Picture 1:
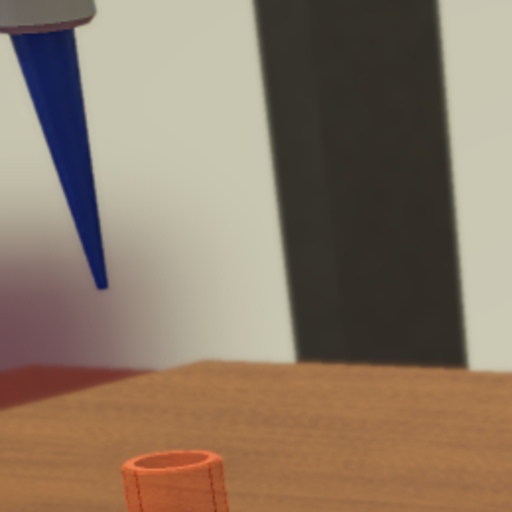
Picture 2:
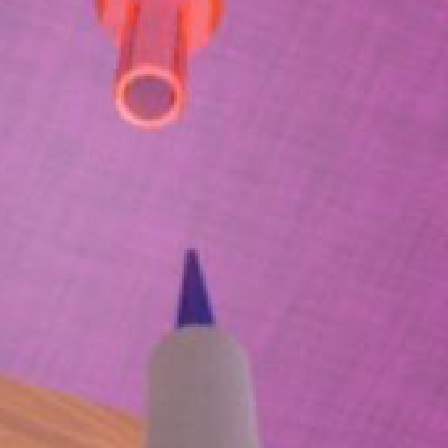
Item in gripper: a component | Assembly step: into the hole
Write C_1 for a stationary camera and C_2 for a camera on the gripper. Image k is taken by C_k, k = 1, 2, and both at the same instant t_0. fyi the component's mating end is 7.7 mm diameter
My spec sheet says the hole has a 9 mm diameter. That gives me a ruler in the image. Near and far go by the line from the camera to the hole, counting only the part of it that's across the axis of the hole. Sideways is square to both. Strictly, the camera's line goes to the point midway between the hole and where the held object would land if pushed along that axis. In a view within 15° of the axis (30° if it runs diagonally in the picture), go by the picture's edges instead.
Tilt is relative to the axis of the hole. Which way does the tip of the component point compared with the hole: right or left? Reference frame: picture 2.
Left
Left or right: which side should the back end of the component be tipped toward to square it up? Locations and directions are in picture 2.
Left
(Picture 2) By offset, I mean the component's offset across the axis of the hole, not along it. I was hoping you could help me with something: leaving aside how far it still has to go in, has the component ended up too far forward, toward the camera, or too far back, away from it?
back
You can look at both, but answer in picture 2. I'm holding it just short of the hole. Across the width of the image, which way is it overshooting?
To the right.
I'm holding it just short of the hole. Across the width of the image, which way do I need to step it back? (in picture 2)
To the left.
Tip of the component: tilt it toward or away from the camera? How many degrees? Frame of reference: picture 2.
Toward, 10°
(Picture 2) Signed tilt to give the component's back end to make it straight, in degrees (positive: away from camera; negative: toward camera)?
+10°
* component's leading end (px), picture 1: (102, 288)
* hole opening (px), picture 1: (171, 460)
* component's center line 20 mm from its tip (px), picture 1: (64, 128)
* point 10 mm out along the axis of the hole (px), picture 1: (159, 380)
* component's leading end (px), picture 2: (191, 253)
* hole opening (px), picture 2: (149, 97)
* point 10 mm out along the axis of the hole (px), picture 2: (145, 129)
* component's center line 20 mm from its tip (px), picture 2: (195, 320)
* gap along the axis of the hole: 20 mm
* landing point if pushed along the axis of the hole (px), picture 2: (194, 181)
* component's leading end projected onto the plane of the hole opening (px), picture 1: (126, 438)
